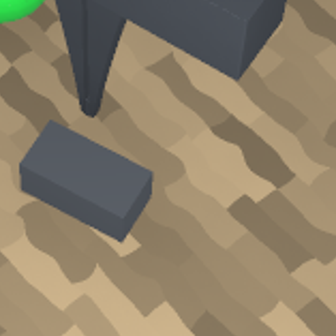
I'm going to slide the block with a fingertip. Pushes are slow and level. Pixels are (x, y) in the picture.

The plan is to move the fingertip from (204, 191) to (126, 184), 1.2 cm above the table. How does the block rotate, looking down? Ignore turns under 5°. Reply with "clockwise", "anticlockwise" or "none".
none
